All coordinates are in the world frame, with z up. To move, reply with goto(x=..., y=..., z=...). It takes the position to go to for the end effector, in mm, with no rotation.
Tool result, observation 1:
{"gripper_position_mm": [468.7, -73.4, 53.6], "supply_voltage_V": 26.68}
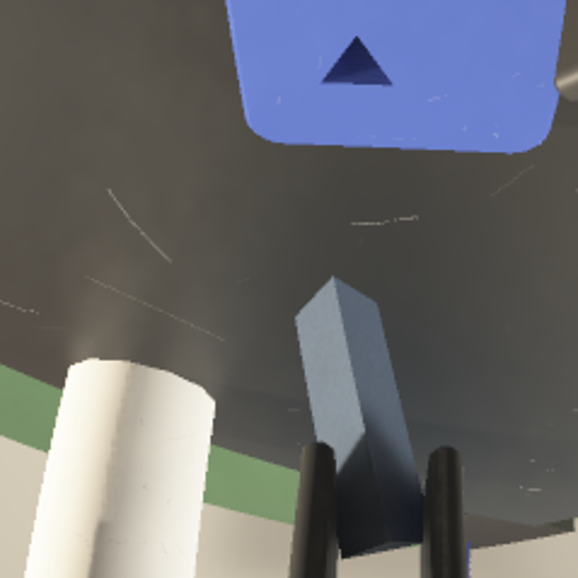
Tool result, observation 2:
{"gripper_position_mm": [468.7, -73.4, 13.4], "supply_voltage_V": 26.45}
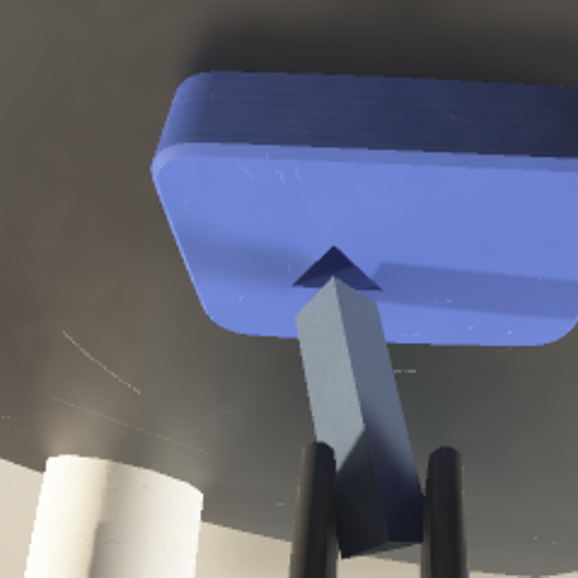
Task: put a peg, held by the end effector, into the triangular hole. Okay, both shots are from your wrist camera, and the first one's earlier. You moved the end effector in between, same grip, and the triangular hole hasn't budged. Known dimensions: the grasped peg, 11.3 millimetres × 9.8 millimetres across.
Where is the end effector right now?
[468.7, -73.4, 13.4]
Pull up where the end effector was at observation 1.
[468.7, -73.4, 53.6]
